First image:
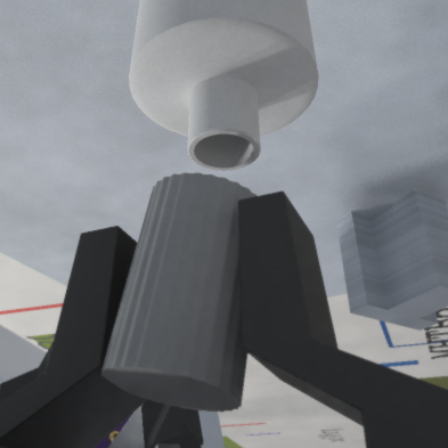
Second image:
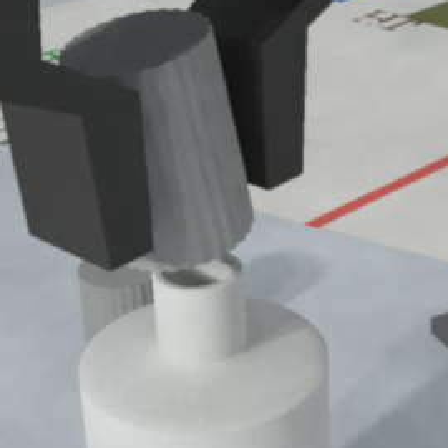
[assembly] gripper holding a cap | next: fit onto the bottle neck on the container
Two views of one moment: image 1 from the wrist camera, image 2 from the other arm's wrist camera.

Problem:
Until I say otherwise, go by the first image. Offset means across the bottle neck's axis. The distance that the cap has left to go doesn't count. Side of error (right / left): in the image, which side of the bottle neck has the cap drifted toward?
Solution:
Left

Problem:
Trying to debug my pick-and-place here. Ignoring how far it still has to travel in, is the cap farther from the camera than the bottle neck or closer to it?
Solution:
Farther

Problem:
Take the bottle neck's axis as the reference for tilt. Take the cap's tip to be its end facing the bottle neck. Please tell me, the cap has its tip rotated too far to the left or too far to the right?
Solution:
Too far to the right.

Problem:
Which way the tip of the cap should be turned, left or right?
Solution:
It should be turned to the left.

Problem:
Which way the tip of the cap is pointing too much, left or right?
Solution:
It points too much to the right.
